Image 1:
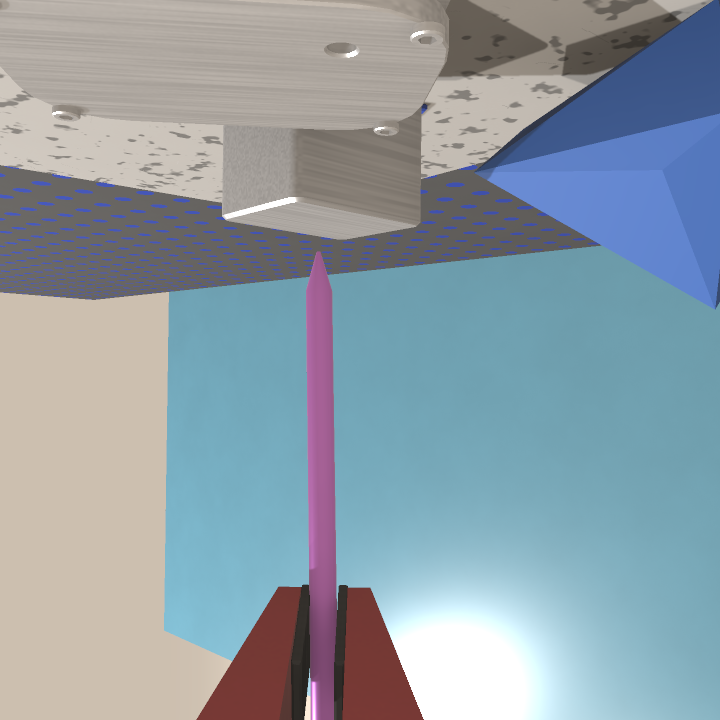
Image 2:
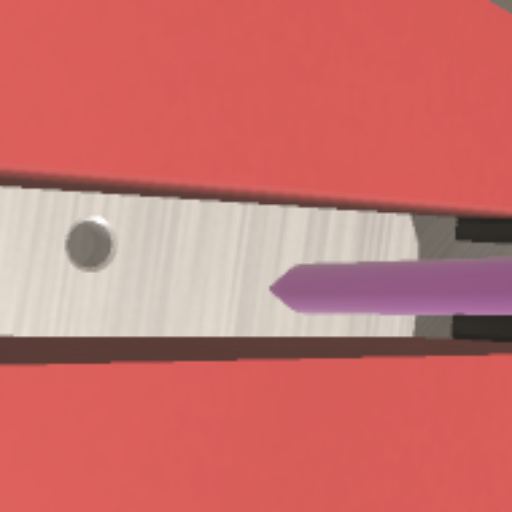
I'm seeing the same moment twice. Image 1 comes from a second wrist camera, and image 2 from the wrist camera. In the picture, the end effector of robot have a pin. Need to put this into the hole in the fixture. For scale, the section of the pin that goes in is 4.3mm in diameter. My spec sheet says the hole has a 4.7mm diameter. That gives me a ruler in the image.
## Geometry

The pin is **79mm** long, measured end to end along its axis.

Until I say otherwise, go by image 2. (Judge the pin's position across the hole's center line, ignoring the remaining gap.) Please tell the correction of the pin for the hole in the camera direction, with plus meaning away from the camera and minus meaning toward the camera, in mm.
-3.3 mm

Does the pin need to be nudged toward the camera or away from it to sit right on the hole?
Toward it

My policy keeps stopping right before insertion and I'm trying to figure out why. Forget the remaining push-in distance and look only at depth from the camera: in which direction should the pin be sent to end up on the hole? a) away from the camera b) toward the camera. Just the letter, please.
b

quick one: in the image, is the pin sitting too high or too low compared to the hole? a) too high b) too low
b

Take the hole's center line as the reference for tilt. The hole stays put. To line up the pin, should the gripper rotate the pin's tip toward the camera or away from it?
Rotate the tip 5° toward the camera.

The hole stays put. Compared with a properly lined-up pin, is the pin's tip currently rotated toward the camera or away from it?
The tip is rotated 5° away from the camera.

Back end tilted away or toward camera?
toward

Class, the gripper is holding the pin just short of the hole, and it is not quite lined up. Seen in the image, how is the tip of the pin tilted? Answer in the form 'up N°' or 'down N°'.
down 2°

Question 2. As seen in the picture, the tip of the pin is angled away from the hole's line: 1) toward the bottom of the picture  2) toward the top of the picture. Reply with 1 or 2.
1

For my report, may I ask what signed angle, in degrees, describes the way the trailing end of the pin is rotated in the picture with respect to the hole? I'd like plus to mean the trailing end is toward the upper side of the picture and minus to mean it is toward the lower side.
+2°
